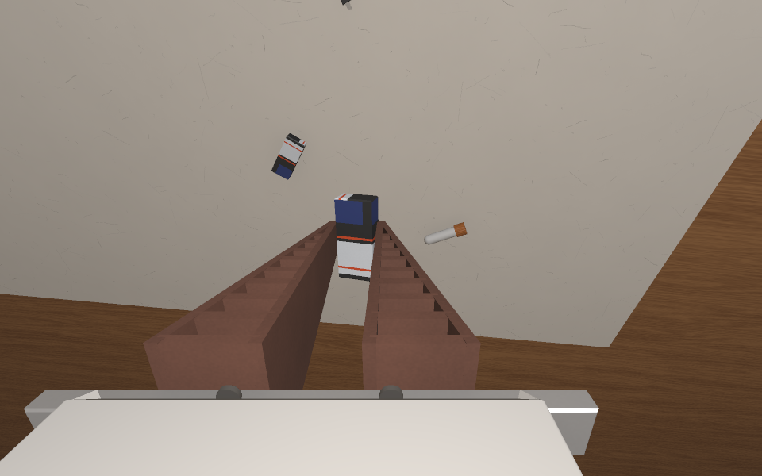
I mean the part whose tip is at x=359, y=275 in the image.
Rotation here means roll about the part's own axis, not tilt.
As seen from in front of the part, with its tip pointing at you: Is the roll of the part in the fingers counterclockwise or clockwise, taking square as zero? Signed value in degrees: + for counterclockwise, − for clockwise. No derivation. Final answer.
+15

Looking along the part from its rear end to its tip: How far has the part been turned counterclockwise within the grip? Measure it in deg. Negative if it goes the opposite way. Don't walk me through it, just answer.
-15
